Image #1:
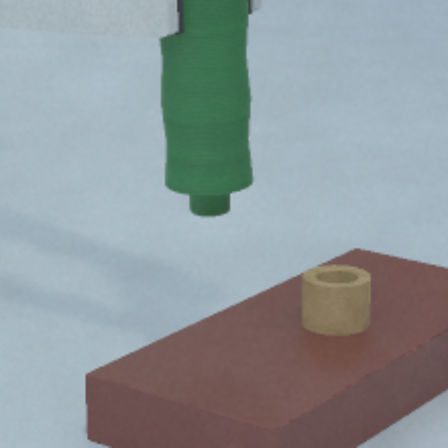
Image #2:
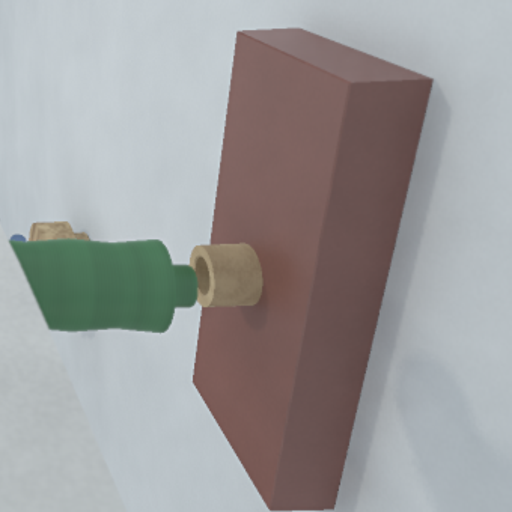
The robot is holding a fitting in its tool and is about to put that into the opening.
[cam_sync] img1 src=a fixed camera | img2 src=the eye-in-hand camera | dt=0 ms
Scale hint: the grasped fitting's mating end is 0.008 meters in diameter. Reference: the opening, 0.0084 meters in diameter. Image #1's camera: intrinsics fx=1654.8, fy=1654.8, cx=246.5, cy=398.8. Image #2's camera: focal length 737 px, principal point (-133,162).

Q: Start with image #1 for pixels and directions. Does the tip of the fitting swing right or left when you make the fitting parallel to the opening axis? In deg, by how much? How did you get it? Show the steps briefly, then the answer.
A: Tip at (210,210)
30 mm back along its center line: (204,59)
If it were straight, that would be at (210,57)
The difference has a component of 5.4 px left
At about 5.29 px/mm, that's 5.4 / 5.29 = 1.0 mm
Its back end leans asin(1.0 / 30) = 2° that way, so its tip points right
Final answer: 2° left

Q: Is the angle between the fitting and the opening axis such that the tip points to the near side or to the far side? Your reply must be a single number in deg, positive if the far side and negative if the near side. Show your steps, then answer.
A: Tip at (210,210)
30 mm back along its center line: (204,59)
If it were straight, that would be at (210,57)
The difference has a component of 1.5 px to the near side
At about 1.09 px/mm, that's 1.5 / 1.09 = 1.4 mm
Its back end leans asin(1.4 / 30) = 3° that way, so its tip points to the far side
Final answer: 3

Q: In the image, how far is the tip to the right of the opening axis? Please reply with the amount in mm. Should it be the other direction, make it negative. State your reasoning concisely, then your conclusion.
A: Tip at (210,210), opening at (336,276)
Gap along the axis ≈ 12.2 mm
Pushed straight in, it lands at (210,269)
Its miss has a component of 126.6 px left
Scale that way ≈ 5.04 px/mm
Offset = 126.6 / 5.04 = 25.1 mm
Final answer: -25.1

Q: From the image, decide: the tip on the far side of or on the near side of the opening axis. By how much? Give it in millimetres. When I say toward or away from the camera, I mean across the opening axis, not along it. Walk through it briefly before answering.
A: Image #1: tip at (210,210), opening at (336,276)
Image #2: tip at (189,286), opening at (201,275)
Let g be the gap along the axis, d the offset away from image #1's camera, and s the offset to the right in image #1
s ≈ -25.1 mm
In image #1 it looks 12.2 mm out along the axis: 0.95 g + 0.32 d + 0.01 s = 12.2
In image #2 it looks 1.8 mm across the axis (down is positive): 1.0 d + 0.06 s = 1.8
Solving: g = 12.0 mm, d = 3.3 mm
Final answer: 3.3 mm to the far side
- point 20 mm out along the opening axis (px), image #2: (109,279)
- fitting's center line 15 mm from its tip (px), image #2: (108,285)
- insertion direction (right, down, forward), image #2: [1.00, -0.04, -0.04]
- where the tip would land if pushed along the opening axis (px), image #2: (256,283)

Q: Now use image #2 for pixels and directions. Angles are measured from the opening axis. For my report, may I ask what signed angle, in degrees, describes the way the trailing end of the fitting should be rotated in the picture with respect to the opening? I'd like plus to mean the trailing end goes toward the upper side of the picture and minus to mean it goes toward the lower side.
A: -3°
